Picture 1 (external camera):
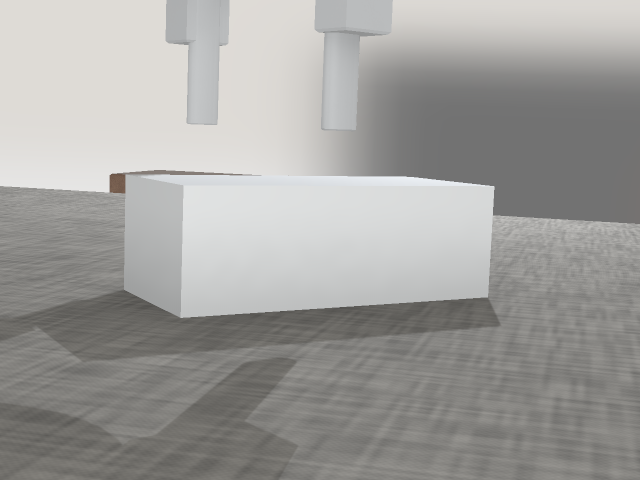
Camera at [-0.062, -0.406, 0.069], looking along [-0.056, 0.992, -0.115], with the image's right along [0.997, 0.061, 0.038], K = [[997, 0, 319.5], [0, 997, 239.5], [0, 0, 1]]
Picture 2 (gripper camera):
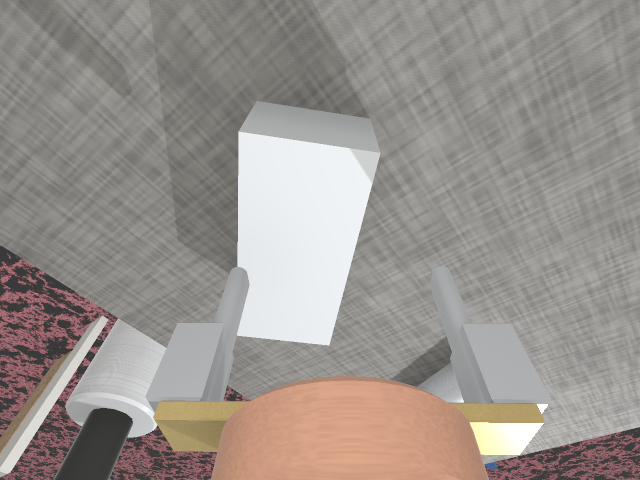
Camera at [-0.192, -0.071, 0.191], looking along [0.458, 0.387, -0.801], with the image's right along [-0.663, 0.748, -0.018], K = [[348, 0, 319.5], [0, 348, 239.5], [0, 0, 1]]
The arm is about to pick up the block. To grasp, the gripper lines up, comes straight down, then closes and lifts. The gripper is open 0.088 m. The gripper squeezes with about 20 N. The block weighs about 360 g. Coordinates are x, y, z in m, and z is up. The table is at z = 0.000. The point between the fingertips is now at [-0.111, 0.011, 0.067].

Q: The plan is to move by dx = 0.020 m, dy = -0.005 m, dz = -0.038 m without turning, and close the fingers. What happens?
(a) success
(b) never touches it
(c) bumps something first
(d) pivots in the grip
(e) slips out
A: a

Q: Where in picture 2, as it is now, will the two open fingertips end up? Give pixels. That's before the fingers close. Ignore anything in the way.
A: [234, 247] and [382, 247]

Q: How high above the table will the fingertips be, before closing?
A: 0.029 m
